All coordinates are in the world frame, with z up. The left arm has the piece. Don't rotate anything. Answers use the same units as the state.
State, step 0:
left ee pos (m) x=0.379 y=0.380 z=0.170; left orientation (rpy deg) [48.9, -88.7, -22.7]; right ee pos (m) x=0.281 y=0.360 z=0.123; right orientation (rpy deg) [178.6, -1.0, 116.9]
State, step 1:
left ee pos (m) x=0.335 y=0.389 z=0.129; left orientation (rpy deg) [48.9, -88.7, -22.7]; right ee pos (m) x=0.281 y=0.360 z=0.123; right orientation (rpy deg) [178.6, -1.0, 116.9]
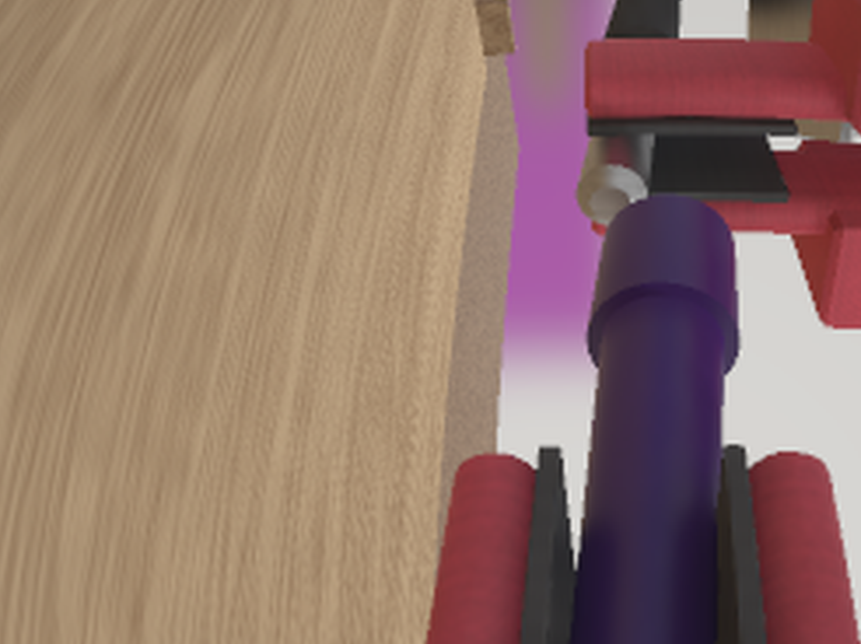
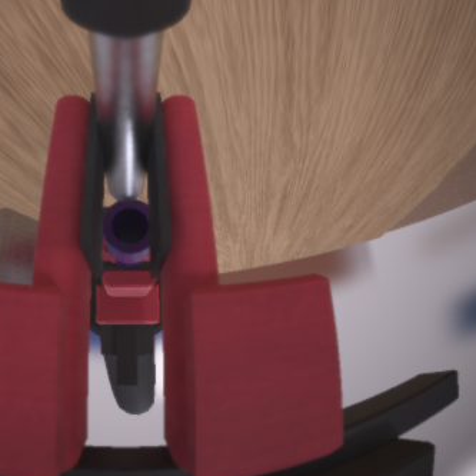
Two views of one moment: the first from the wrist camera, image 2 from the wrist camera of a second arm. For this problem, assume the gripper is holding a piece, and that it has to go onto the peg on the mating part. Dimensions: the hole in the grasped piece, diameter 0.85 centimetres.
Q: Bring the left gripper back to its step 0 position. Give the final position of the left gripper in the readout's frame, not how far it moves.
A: x=0.379 y=0.380 z=0.170
